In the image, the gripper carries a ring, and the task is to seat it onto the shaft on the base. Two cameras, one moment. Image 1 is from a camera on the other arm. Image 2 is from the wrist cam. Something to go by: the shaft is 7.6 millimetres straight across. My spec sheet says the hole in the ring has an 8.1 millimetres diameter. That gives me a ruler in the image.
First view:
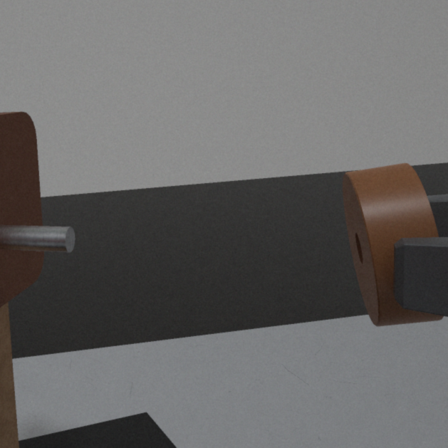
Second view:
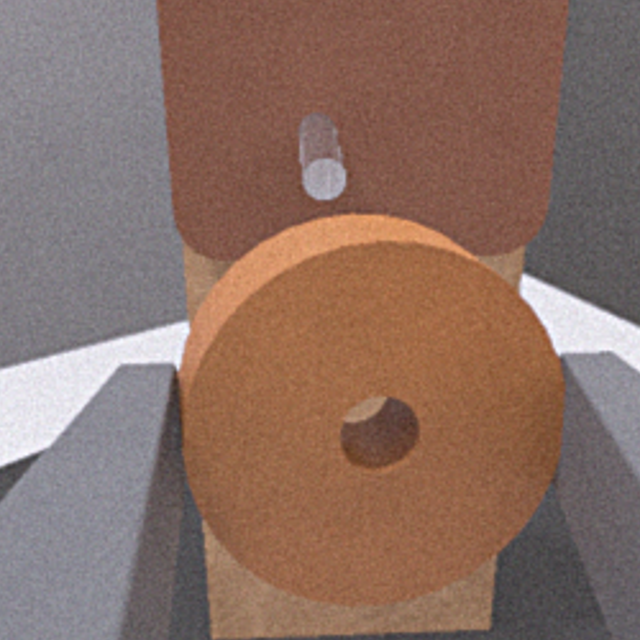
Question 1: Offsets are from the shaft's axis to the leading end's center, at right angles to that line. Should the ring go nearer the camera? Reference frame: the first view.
No
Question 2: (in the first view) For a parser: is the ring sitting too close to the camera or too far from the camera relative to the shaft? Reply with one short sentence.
It is too close to the camera.
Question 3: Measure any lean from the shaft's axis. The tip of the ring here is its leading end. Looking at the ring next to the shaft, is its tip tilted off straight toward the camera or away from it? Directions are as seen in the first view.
Its tip is tilted off toward the camera.
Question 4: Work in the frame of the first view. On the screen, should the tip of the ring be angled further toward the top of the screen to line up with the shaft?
Yes
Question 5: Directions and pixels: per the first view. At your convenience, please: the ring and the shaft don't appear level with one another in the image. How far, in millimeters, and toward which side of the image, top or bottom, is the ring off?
Toward the top, 1 mm
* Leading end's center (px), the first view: [359, 248]
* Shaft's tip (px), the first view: [70, 239]
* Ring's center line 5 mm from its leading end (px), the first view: [380, 245]
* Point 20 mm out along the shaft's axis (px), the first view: [134, 242]
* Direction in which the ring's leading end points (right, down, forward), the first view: [-0.95, 0.17, 0.27]
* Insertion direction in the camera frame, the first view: [-0.93, 0.00, 0.36]
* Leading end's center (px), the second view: [353, 388]
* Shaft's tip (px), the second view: [324, 179]
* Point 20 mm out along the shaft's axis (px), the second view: [330, 217]
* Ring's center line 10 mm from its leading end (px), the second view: [371, 420]
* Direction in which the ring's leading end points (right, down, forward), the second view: [-0.17, -0.35, 0.92]
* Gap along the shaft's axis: 79 mm
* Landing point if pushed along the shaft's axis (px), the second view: [321, 174]
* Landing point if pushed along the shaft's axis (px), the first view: [69, 237]
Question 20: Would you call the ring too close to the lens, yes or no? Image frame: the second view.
Yes
